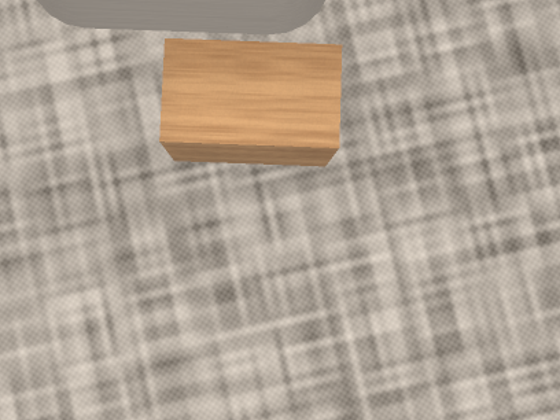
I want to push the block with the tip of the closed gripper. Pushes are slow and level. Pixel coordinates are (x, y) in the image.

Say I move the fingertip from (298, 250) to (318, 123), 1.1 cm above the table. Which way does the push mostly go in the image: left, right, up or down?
up

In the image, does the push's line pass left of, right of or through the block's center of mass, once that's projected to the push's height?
Right of it

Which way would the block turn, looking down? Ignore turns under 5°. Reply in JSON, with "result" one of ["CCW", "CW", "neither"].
{"result": "CCW"}
